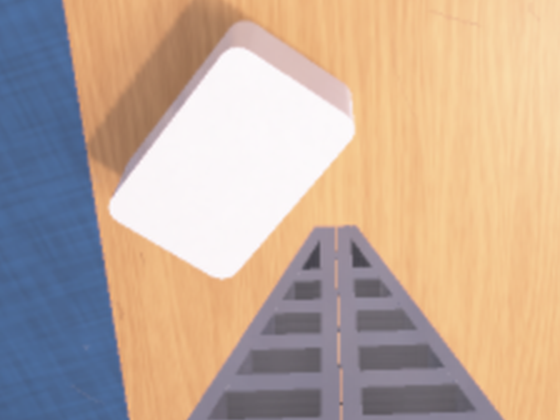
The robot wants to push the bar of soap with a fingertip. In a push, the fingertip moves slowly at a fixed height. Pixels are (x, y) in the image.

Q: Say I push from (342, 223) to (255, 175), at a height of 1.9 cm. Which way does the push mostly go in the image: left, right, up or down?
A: left

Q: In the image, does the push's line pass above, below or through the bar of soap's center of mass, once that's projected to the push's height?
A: Through it

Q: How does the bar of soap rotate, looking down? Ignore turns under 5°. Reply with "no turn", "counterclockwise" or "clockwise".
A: no turn
